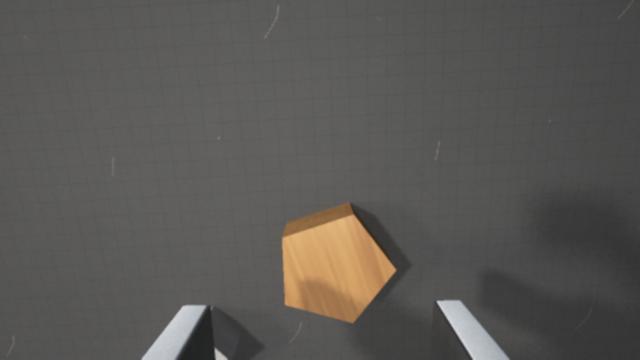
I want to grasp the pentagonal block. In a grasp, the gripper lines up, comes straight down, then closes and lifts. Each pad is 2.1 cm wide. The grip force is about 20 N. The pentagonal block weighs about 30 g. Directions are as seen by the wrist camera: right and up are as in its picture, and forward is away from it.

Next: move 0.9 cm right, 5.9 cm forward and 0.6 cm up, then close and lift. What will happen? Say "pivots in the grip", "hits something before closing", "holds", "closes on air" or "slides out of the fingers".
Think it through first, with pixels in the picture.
Open fingertips: (269, 266) and (407, 263)
Their height above the table: 1.6 cm
Way in: clear.
The fingers overlap it by 0.5 cm from their tips.
Width at the pads: 5.6 cm
Once gripped, the pads press on it head-on.
Weight: about 30 g
Center of mass: (333, 261), 0.2 cm horizontally from the middle of where it's gripped
The pads can hold that.
Answer: holds
